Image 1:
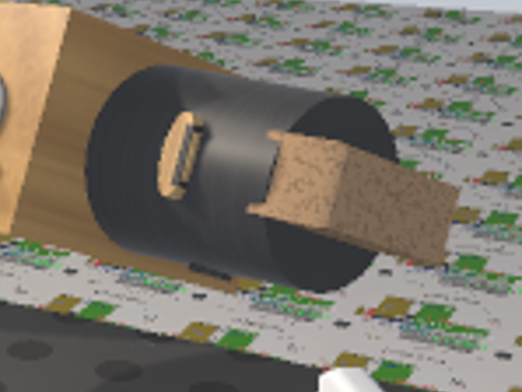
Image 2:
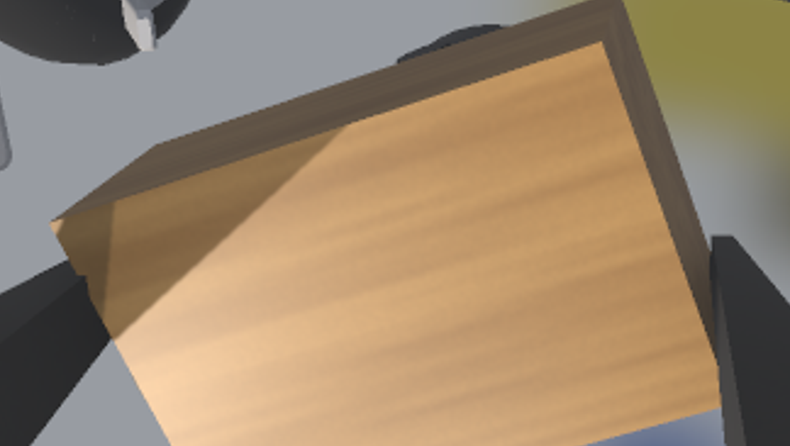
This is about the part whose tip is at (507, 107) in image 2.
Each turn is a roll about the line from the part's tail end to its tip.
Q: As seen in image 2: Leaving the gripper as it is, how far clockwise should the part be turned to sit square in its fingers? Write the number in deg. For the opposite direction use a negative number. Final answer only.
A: +19
